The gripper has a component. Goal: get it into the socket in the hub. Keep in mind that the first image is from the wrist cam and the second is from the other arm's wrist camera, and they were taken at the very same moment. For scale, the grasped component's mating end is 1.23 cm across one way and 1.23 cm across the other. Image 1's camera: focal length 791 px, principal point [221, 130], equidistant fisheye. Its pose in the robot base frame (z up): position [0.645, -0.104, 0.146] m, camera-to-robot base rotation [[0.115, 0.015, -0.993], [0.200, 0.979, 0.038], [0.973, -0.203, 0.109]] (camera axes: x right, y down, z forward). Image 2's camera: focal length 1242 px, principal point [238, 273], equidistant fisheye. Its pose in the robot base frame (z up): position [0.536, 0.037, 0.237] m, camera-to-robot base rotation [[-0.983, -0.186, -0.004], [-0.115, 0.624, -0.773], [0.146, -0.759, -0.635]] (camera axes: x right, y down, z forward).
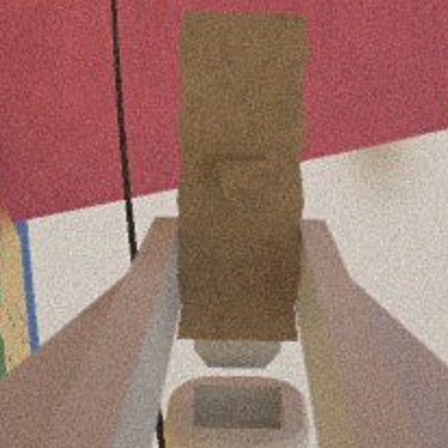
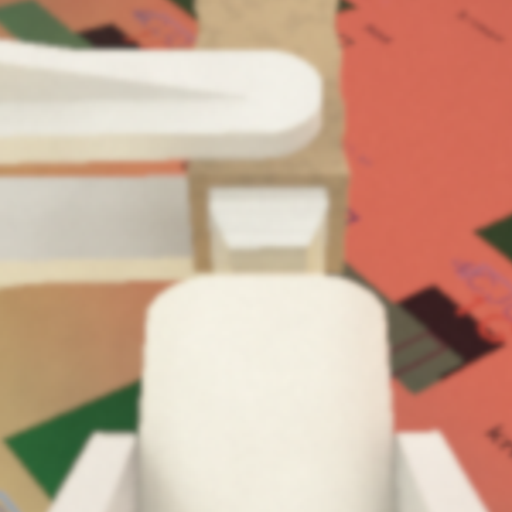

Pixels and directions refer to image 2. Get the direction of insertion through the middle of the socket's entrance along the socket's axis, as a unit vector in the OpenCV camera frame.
[-0.01, 0.78, -0.62]

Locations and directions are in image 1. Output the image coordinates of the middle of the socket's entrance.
[237, 406]

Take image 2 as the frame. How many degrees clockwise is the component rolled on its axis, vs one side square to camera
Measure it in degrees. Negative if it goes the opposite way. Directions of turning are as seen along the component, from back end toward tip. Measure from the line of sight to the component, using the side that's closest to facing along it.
0

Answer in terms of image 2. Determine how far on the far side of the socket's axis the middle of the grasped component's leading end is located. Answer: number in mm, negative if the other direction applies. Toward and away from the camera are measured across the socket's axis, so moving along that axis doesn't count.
0.3

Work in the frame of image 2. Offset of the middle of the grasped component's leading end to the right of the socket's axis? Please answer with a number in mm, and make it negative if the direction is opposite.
-0.1

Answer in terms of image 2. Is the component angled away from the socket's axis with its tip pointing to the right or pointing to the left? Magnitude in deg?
0 degrees

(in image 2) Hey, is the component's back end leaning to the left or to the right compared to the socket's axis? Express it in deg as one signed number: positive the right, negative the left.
0

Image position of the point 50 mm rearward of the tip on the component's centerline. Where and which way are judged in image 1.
[243, 15]

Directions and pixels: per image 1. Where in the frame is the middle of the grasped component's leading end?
[237, 356]

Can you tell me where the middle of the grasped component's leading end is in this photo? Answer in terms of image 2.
[268, 271]

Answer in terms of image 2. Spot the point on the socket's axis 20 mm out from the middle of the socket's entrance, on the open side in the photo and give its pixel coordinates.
[268, 189]

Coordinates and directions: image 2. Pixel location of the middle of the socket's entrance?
[269, 335]

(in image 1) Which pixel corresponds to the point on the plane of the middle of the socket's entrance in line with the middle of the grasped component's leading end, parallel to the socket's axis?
[235, 406]

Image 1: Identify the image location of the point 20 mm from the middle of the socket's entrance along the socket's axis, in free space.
[240, 285]

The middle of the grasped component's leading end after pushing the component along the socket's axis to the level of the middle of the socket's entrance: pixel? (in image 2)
[268, 336]

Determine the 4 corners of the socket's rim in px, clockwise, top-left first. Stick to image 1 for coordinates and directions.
[194, 384], [281, 386], [285, 429], [188, 427]

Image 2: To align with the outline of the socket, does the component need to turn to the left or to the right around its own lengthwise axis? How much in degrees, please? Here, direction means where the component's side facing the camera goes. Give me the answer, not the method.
0 degrees
